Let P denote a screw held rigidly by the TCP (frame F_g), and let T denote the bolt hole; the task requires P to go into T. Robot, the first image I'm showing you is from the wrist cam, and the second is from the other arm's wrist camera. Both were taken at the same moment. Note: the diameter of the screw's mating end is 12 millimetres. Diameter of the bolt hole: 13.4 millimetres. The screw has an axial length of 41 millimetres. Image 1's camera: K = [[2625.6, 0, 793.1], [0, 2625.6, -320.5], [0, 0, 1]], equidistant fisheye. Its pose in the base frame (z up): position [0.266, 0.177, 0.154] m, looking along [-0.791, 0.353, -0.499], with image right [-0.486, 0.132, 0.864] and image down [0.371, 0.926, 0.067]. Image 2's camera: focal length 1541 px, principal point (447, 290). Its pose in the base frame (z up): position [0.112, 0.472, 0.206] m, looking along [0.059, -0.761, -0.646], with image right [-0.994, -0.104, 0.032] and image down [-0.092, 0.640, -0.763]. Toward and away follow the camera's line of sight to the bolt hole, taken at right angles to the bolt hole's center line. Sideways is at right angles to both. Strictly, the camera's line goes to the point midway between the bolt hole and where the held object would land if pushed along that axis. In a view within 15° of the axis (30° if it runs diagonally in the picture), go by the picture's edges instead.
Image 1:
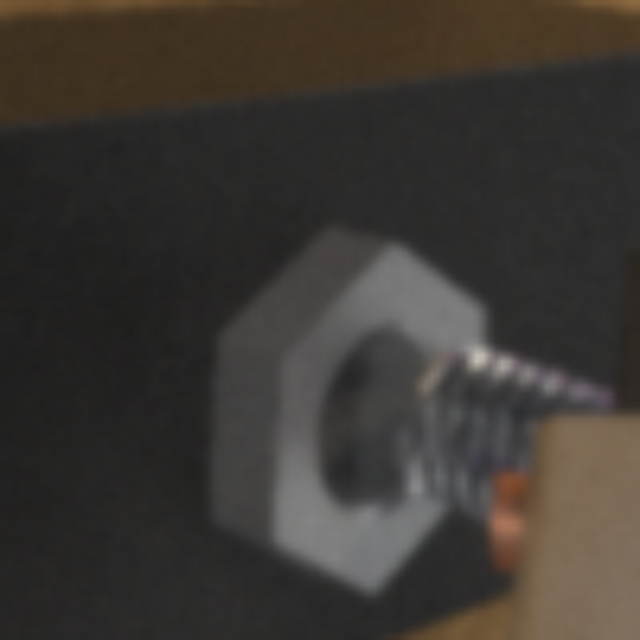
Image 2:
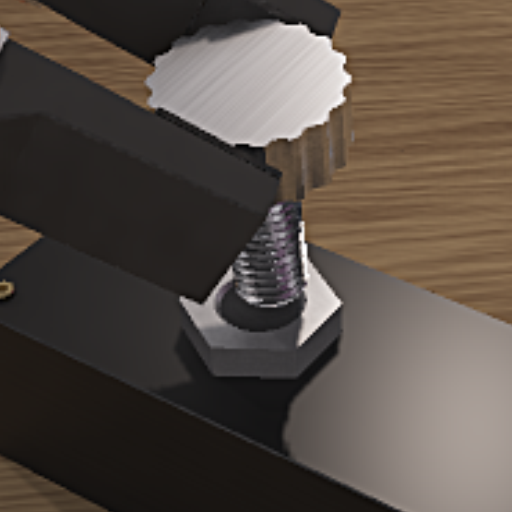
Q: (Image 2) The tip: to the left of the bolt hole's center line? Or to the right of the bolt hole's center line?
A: right
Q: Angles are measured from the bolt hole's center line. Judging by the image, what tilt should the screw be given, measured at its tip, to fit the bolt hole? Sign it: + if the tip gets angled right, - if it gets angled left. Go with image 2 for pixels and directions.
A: -2.4°
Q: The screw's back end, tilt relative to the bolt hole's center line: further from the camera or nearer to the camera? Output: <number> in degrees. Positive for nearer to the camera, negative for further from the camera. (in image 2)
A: 6.3
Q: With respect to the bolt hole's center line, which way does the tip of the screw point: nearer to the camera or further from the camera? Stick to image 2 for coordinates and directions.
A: further
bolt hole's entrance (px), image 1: (383, 421)
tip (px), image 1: (445, 418)
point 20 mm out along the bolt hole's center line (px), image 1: (615, 486)
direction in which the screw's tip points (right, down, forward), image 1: [-0.87, -0.18, 0.47]
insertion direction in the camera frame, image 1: [-0.86, -0.07, 0.50]
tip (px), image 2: (271, 282)
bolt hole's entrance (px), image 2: (260, 301)
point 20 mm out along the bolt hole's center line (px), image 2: (254, 202)
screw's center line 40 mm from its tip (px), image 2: (249, 87)
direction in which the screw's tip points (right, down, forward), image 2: [0.00, 0.68, 0.73]
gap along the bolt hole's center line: 4.2 mm
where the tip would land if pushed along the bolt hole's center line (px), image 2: (272, 302)
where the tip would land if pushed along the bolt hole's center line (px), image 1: (399, 405)
